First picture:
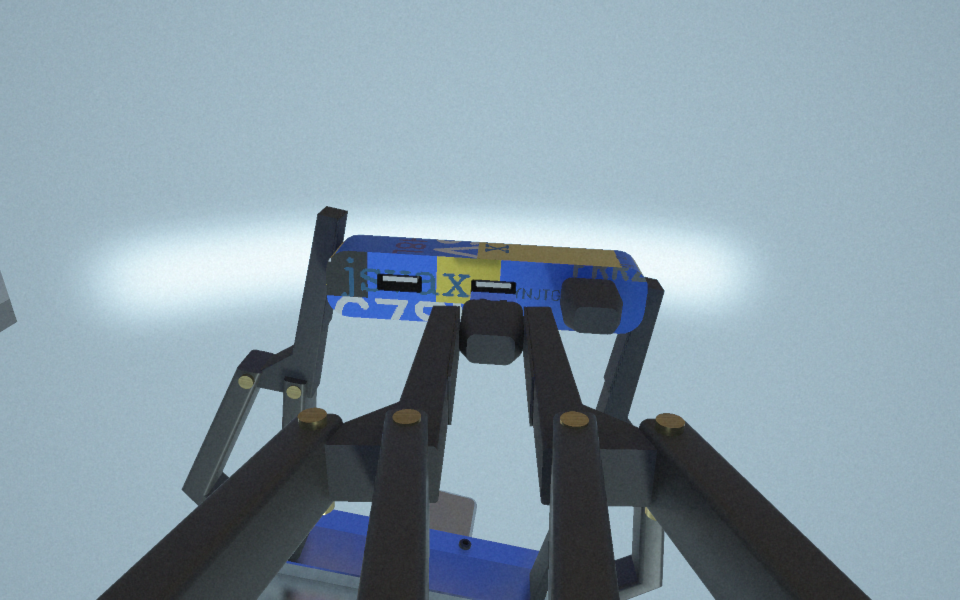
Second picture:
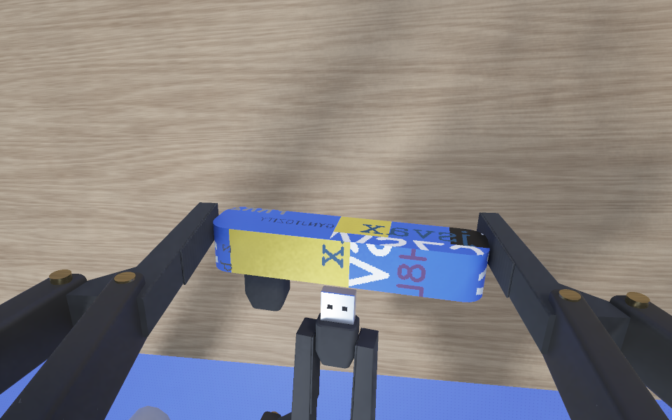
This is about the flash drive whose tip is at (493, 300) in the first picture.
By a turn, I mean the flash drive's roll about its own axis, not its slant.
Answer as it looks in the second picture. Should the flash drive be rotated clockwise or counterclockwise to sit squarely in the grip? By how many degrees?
2.7° clockwise
